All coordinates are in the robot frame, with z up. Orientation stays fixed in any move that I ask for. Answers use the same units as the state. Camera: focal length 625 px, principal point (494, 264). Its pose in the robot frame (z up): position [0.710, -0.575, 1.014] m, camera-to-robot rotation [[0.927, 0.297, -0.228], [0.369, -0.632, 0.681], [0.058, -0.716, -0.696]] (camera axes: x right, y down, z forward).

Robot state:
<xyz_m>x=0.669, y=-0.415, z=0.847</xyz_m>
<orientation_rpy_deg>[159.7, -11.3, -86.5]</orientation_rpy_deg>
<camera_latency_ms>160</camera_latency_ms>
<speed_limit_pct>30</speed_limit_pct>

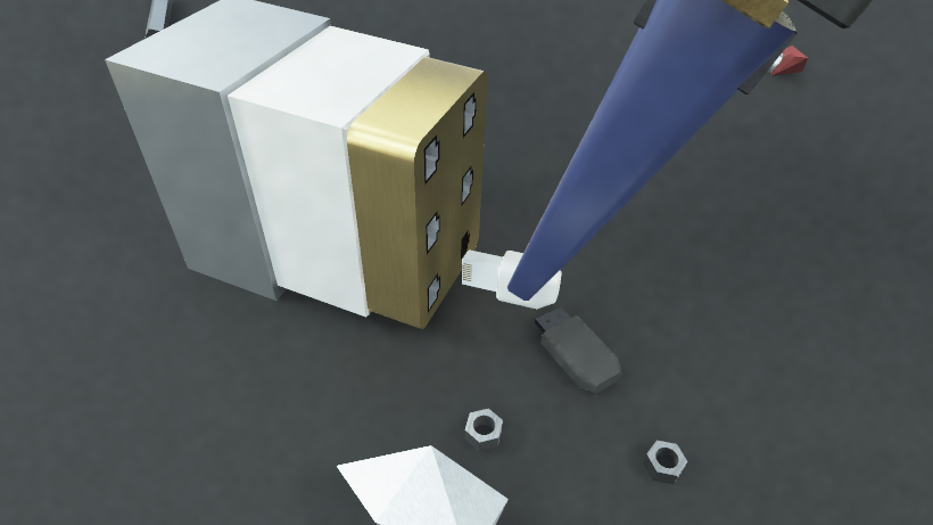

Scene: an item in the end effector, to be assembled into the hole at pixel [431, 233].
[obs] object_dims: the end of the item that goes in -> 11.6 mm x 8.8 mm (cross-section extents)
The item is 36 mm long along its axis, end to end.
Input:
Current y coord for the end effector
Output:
-0.415 m

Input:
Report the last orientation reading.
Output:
[159.7, -11.3, -86.5]

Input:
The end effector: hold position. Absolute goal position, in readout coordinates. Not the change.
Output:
x=0.669, y=-0.415, z=0.847
